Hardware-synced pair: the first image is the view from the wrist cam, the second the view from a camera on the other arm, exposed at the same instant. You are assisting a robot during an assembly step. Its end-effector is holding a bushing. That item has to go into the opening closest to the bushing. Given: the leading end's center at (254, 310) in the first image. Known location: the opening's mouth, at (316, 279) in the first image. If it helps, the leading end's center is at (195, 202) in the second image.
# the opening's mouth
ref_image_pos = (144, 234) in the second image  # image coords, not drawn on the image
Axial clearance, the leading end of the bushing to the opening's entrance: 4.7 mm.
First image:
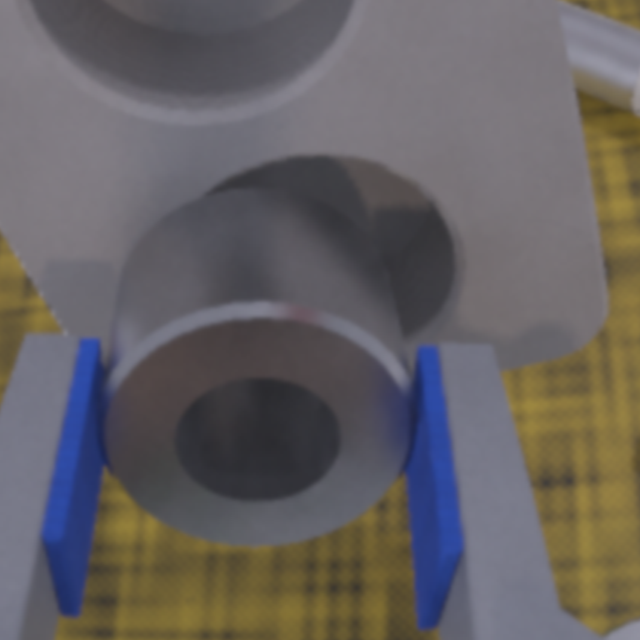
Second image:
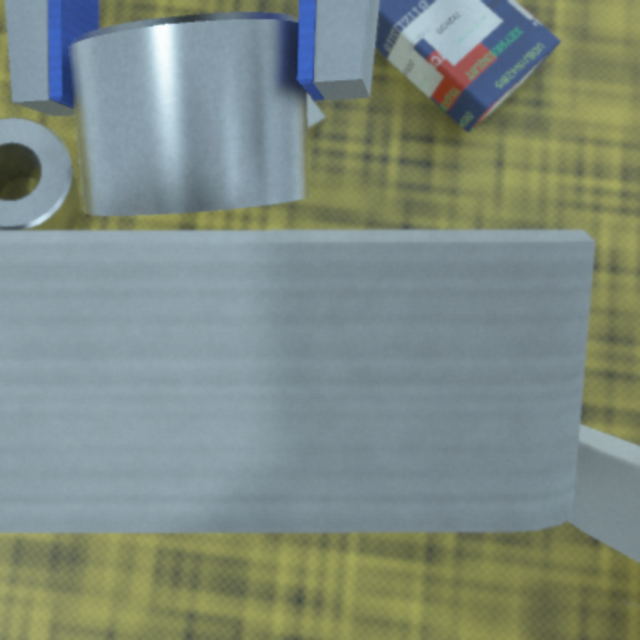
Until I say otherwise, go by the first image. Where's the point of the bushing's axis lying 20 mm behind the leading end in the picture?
(257, 415)
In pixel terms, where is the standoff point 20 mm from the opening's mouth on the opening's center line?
(321, 394)
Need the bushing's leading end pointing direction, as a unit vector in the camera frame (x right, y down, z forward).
[0.08, -0.56, 0.82]
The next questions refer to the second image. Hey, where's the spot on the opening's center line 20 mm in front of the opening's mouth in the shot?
(144, 101)
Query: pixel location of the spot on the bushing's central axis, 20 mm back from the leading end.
(186, 65)
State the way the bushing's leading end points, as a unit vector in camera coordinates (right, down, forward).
[0.08, 0.96, 0.25]
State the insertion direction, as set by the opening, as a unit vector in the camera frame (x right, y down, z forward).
[0.00, 0.99, 0.15]
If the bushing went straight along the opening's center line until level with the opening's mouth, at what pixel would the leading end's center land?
(194, 233)
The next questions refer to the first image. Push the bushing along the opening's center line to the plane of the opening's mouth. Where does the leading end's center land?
(254, 285)
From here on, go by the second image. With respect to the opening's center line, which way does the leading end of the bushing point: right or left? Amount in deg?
Right, 4°
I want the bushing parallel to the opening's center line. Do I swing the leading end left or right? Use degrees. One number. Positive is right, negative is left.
-4
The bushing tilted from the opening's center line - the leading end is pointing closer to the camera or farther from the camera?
Farther
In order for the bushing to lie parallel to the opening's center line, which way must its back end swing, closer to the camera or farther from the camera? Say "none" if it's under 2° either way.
Farther
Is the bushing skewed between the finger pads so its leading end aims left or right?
Right
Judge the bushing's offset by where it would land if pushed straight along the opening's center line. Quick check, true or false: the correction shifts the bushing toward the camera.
False
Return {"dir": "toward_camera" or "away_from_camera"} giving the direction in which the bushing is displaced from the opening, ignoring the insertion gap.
{"dir": "toward_camera"}
